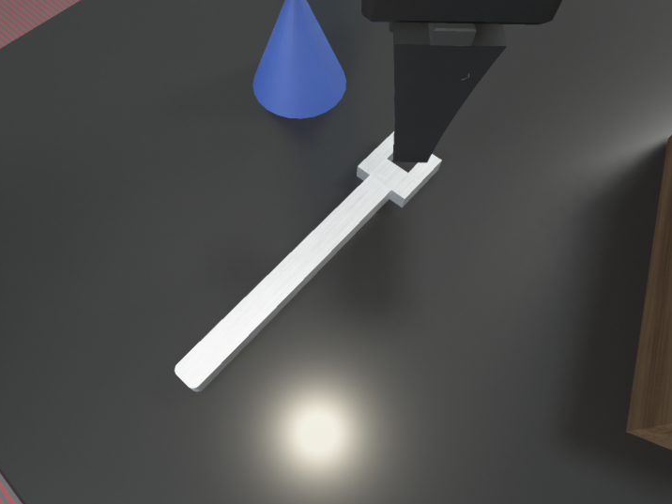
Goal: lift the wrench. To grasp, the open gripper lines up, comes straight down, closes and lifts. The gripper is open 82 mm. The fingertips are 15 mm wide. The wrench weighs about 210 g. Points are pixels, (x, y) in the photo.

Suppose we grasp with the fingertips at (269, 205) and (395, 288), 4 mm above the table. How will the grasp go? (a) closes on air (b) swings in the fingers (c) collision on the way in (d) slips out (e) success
e
